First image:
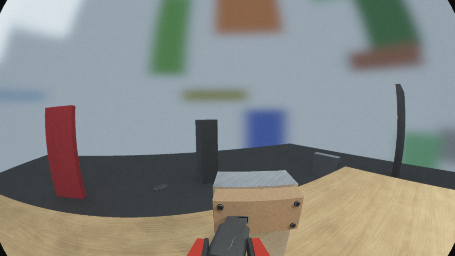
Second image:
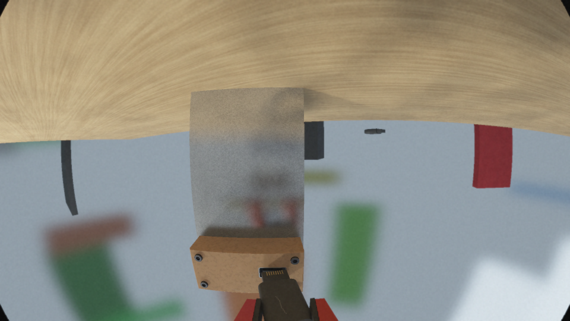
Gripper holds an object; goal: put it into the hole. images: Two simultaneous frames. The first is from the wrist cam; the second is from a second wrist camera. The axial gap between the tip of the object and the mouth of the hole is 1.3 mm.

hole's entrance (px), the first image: (238, 220)
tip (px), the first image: (236, 220)
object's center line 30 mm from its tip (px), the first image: (228, 247)
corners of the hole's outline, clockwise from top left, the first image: (227, 216), (248, 216), (248, 223), (227, 223)
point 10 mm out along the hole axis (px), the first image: (238, 228)
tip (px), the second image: (274, 274)
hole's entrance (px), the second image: (272, 272)
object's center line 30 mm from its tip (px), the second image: (285, 310)
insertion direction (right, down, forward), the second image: [-0.05, -0.06, 1.00]
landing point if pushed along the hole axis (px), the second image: (274, 273)
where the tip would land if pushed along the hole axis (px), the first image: (236, 219)
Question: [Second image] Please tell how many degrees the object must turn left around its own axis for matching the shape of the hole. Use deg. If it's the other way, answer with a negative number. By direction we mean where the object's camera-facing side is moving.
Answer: 0
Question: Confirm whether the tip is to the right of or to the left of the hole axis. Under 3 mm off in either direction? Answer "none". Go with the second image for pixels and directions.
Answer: none
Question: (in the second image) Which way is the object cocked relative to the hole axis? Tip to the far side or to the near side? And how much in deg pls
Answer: near side, 1°
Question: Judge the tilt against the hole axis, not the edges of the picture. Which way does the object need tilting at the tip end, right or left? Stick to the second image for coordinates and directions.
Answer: Right
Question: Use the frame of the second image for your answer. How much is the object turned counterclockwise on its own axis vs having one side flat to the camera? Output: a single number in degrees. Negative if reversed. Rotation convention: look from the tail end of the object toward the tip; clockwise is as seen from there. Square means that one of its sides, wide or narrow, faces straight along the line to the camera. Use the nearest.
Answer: -11
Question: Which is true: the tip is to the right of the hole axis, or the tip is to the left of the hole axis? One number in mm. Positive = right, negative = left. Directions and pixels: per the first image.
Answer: -1
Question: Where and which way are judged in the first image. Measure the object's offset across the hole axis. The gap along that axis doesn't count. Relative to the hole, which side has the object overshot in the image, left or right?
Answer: Left
